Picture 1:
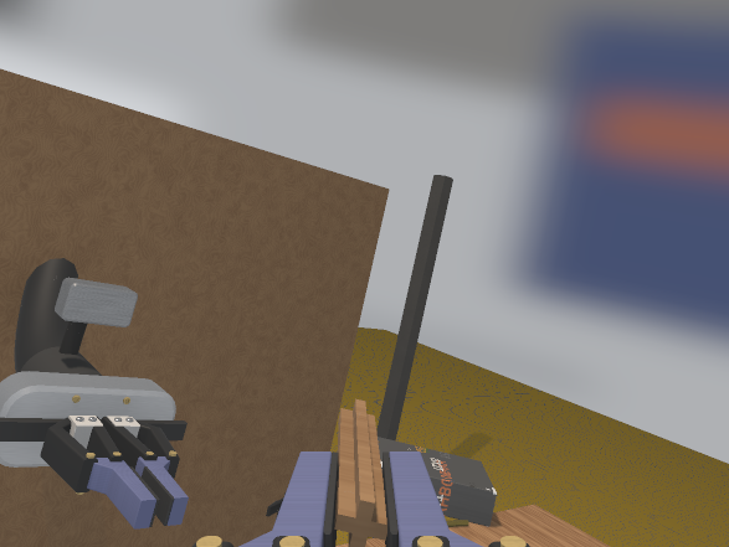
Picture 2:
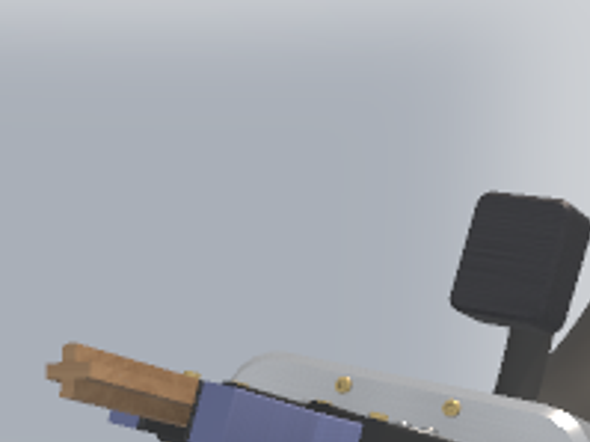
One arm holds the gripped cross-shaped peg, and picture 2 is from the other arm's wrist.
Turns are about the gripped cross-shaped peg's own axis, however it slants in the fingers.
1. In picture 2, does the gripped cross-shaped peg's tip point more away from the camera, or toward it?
Toward
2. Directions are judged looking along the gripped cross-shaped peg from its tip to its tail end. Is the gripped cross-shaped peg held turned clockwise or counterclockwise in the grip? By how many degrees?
Counterclockwise, 13°
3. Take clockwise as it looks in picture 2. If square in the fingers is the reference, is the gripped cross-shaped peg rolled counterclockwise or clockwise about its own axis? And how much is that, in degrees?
Counterclockwise, 13°
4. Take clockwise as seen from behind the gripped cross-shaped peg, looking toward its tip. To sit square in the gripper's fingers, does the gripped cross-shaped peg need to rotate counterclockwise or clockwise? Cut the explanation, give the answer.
Counterclockwise
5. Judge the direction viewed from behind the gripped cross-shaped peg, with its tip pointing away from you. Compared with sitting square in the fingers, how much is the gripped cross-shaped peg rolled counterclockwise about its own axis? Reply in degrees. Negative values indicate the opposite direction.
-13
